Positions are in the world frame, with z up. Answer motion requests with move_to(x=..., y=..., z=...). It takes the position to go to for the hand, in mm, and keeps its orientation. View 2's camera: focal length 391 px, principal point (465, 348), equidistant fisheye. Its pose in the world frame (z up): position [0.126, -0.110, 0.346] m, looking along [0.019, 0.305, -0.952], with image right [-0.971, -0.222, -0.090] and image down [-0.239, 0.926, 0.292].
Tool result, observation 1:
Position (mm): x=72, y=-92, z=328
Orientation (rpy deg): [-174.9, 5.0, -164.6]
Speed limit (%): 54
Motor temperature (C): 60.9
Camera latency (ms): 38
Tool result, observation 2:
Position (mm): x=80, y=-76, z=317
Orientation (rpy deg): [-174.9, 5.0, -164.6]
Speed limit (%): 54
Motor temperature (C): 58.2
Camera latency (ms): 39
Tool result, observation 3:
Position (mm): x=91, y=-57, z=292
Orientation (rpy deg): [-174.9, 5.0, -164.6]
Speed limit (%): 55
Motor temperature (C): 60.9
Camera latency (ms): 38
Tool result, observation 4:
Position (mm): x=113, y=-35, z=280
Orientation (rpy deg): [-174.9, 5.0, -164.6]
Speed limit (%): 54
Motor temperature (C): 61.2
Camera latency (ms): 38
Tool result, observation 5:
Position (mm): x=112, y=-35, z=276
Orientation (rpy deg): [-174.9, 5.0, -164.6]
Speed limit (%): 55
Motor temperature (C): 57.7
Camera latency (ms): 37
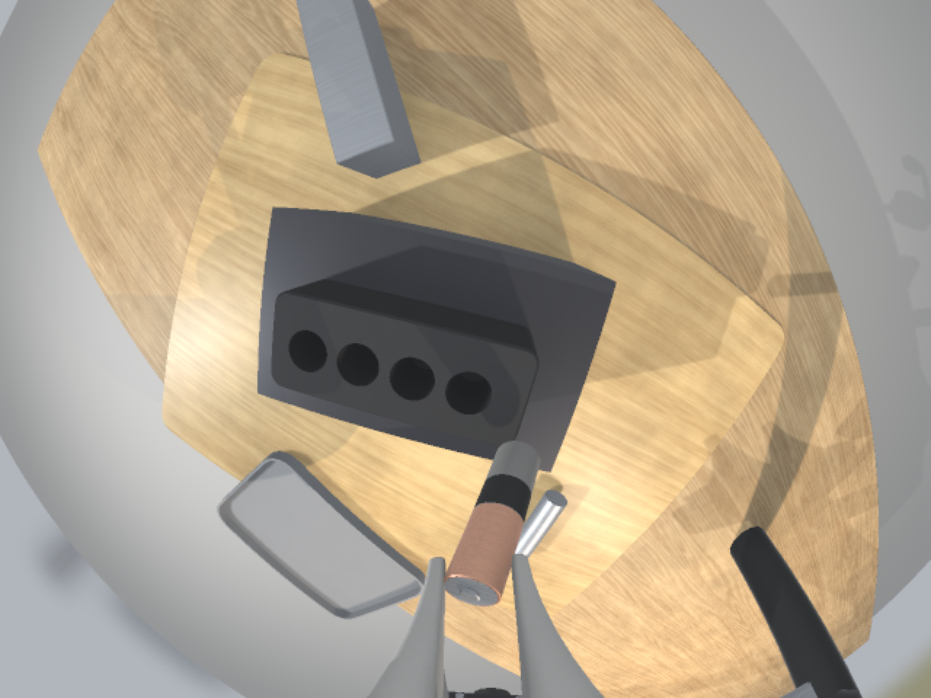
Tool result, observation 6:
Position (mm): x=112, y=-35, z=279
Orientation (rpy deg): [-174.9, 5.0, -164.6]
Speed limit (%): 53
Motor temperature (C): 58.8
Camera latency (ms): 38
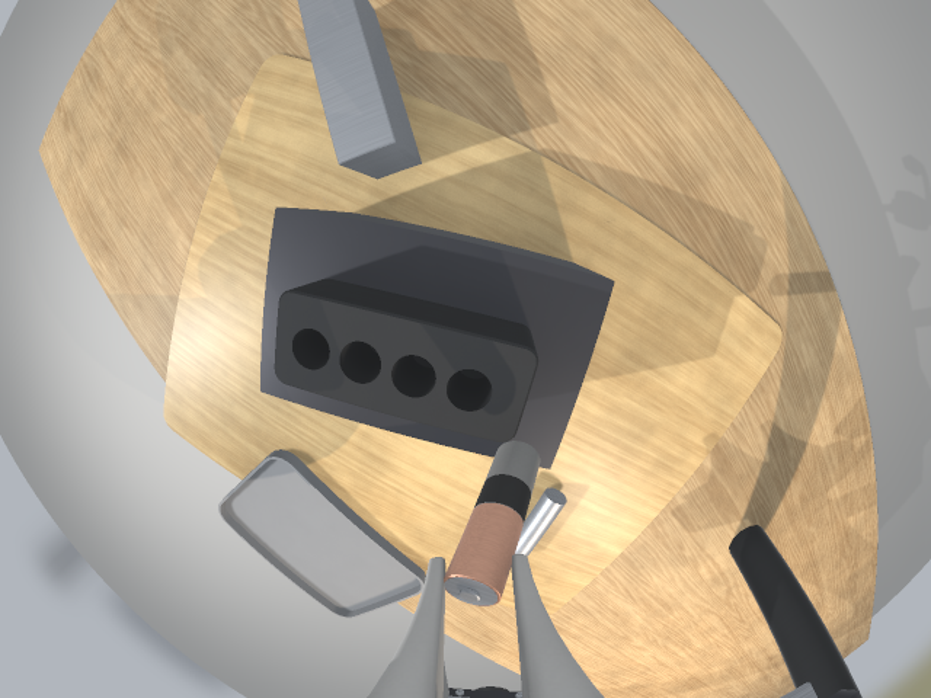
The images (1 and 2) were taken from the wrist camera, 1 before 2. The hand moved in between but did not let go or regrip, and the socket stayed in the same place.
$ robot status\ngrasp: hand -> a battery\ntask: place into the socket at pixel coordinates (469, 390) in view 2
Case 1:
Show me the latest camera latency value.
38 ms

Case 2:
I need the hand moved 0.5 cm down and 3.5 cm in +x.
move_to(x=147, y=-35, z=274)

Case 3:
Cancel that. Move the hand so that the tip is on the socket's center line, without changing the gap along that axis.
move_to(x=132, y=-48, z=279)
